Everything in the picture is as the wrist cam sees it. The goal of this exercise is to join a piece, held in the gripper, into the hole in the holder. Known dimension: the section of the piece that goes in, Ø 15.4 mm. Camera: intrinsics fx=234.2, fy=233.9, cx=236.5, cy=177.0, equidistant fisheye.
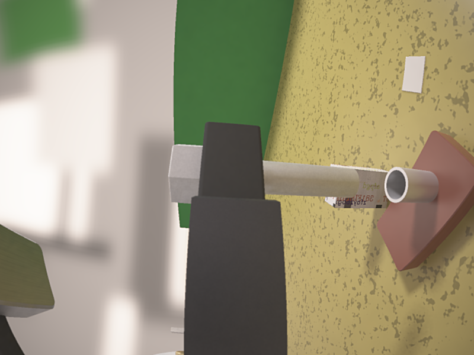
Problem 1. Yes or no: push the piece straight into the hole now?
Yes. It's lined up and straight, so guide it straight in.
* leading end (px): (350, 183)
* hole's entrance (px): (395, 184)
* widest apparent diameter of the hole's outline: 30 px
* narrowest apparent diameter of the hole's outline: 19 px
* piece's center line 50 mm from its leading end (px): (258, 177)
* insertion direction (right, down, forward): [0.99, 0.06, 0.11]
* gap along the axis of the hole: 35 mm
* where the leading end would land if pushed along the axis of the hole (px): (396, 186)
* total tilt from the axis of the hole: 0.1°
